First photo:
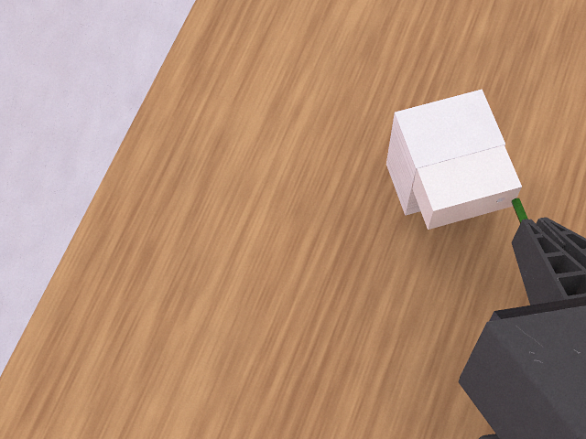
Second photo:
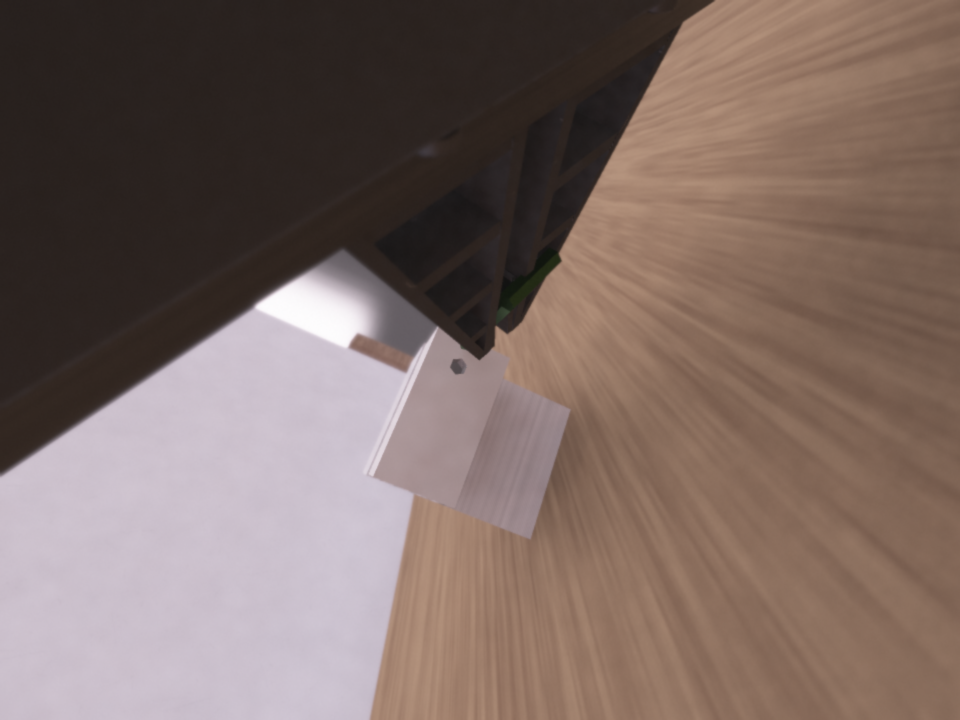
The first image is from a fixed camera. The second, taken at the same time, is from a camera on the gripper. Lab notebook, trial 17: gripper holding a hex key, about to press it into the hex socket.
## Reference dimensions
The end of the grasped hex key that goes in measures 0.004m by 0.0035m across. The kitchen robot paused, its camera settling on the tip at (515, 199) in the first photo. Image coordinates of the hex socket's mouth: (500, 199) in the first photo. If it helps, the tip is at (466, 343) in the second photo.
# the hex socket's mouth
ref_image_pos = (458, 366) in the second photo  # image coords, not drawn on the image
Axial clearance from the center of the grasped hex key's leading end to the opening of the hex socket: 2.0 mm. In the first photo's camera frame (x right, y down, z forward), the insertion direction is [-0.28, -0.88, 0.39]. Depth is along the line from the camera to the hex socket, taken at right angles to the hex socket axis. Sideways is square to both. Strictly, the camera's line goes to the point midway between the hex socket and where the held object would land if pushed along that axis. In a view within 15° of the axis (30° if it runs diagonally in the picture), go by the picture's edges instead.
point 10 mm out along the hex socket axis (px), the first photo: (509, 220)
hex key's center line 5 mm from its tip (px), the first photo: (519, 210)
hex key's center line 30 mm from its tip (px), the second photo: (505, 303)
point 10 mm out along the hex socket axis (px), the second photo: (468, 357)
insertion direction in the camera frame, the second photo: [-0.28, 0.21, 0.94]
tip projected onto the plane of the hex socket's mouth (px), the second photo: (464, 345)
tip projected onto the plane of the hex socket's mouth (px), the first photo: (513, 195)
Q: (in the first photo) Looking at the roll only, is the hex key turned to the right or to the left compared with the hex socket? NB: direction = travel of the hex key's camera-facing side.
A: right
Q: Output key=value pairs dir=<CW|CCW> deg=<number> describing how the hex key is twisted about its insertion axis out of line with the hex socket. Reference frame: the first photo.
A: dir=CW deg=22
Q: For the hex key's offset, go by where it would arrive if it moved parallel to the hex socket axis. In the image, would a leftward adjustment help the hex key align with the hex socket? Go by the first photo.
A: Yes
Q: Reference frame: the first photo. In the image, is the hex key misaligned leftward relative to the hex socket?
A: No
